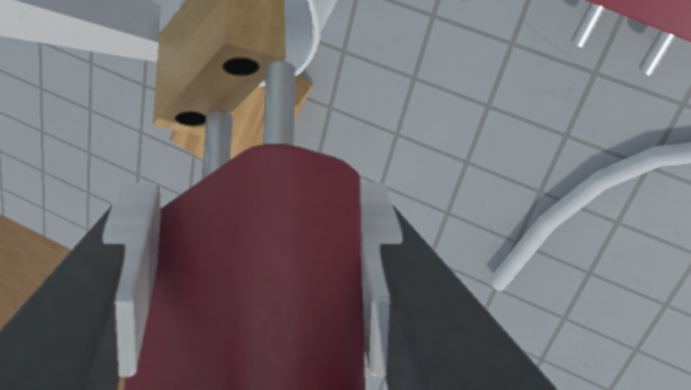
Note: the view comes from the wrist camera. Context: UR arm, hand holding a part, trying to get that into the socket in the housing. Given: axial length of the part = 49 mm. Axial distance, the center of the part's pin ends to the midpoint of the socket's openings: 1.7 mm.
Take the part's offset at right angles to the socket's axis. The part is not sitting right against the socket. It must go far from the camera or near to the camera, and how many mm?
Far from the camera, by 4.1 mm.

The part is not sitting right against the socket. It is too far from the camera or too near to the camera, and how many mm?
Too near to the camera, by 4.1 mm.

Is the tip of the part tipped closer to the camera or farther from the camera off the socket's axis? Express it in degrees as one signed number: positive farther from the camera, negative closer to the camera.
-1

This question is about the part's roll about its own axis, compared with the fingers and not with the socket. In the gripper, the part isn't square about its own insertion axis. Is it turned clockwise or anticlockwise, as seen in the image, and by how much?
clockwise, 30°

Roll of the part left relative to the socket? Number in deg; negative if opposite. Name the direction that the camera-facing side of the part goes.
-3

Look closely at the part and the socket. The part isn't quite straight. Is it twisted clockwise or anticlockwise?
clockwise

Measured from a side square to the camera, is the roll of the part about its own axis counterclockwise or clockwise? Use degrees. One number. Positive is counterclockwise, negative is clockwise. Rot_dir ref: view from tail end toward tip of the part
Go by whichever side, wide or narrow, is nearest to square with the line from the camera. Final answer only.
-28
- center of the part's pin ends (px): [248, 91]
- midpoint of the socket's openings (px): [214, 94]
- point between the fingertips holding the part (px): [252, 214]
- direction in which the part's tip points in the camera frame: [0.04, -0.85, 0.52]
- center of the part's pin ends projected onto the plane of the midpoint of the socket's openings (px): [248, 81]
